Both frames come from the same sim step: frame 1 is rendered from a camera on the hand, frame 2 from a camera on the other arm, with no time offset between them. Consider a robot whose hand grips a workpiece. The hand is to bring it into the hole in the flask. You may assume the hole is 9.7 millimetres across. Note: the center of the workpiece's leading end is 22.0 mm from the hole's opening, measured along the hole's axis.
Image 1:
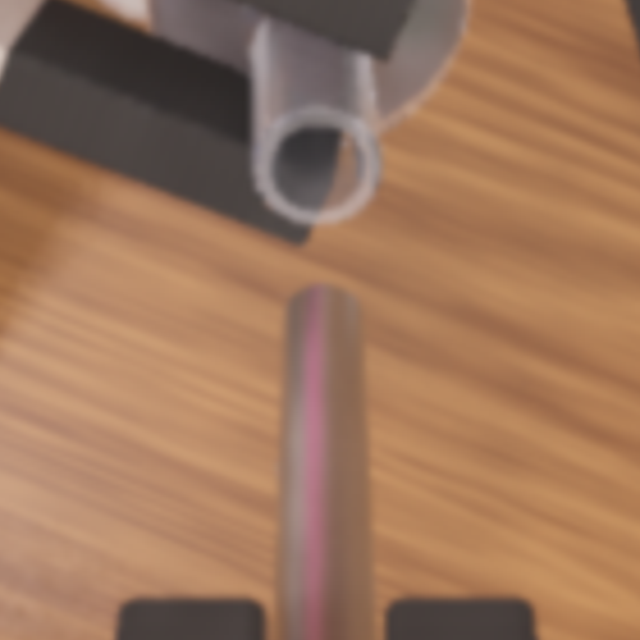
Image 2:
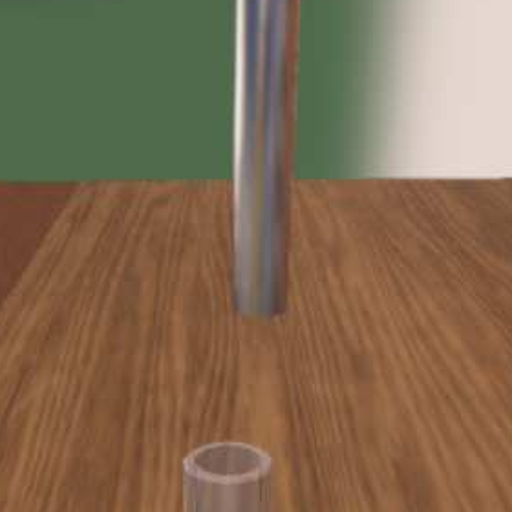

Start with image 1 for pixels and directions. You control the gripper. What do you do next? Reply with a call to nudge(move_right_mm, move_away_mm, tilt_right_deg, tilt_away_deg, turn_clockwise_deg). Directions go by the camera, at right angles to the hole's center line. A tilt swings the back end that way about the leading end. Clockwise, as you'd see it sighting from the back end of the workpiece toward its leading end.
nudge(0.3, -4.5, 1, 0, 0)
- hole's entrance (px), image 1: (317, 168)
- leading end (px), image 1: (323, 319)
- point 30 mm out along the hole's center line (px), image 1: (327, 320)
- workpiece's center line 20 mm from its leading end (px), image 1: (324, 443)
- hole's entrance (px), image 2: (228, 459)
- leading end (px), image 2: (259, 308)
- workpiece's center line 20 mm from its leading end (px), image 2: (263, 155)
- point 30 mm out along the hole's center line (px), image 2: (228, 252)
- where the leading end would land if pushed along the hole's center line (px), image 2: (257, 454)
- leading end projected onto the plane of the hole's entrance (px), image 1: (316, 209)
